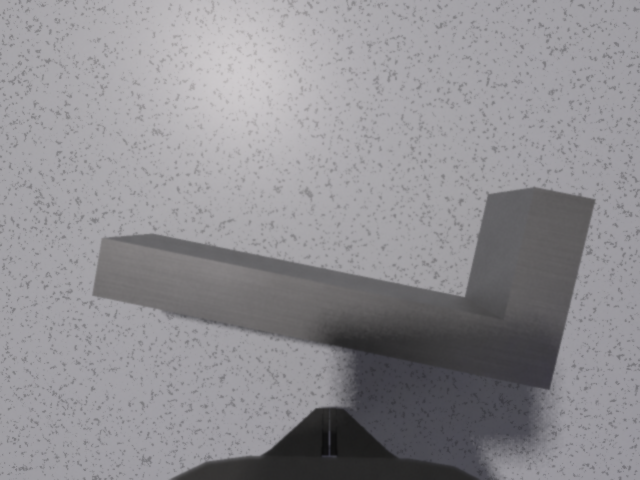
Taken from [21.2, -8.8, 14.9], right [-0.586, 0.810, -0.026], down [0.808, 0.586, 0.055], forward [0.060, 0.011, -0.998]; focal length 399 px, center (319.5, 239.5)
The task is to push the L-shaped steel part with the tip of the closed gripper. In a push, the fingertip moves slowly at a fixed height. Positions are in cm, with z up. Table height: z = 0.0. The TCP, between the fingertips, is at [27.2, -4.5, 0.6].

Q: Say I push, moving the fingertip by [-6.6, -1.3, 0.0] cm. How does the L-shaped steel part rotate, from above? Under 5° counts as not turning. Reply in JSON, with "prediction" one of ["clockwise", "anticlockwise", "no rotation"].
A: {"prediction": "anticlockwise"}

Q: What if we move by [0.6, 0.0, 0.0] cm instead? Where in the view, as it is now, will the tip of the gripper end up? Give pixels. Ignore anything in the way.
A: [320, 429]

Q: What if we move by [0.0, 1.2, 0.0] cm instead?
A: [355, 436]

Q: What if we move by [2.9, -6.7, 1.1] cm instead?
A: [123, 385]

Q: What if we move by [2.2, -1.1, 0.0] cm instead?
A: [270, 445]
